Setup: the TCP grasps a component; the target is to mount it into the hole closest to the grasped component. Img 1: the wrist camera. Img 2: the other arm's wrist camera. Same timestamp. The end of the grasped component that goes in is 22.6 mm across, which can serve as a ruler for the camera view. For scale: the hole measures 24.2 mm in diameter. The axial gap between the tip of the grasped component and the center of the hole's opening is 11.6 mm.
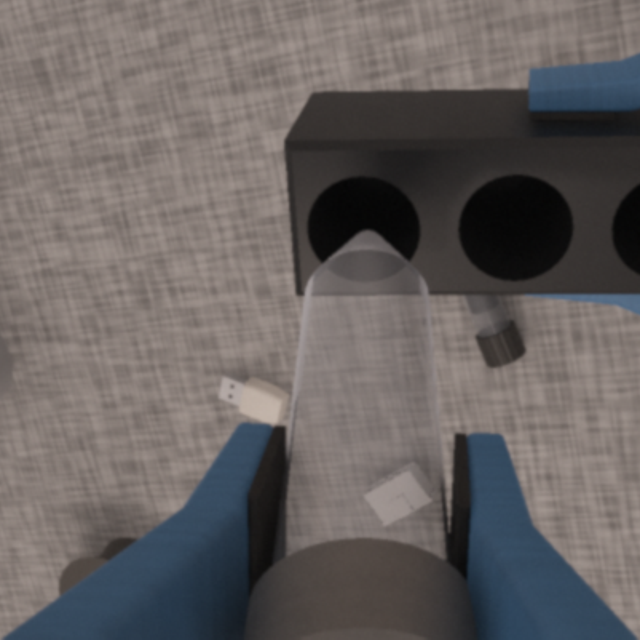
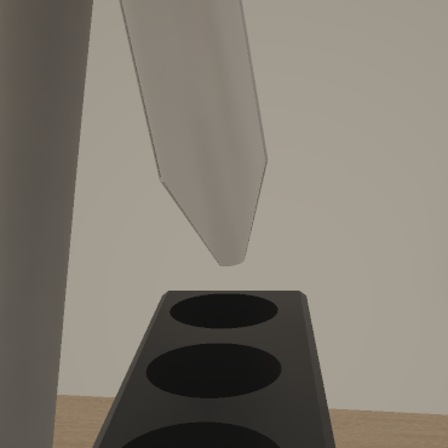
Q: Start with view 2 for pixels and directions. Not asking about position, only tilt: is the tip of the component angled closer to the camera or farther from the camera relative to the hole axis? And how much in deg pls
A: farther, 3°

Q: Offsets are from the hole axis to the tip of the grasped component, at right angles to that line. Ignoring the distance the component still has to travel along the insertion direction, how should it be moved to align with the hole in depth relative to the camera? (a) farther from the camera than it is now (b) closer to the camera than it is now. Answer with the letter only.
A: a

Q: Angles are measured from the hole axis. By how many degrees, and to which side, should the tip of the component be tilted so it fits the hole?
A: 10° to the left

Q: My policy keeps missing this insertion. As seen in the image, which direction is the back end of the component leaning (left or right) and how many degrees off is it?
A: Left, 10 degrees
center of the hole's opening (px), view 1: (363, 230)
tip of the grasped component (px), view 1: (367, 242)
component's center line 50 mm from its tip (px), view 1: (365, 417)
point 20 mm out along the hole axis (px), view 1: (355, 269)
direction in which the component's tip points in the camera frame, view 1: [-0.03, -0.52, 0.85]
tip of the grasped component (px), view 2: (231, 261)
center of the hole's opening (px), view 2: (224, 309)
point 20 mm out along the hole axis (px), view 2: (222, 221)
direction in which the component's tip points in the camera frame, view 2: [0.16, 0.91, 0.37]
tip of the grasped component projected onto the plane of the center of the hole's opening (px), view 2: (232, 312)
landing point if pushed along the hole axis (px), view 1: (372, 221)
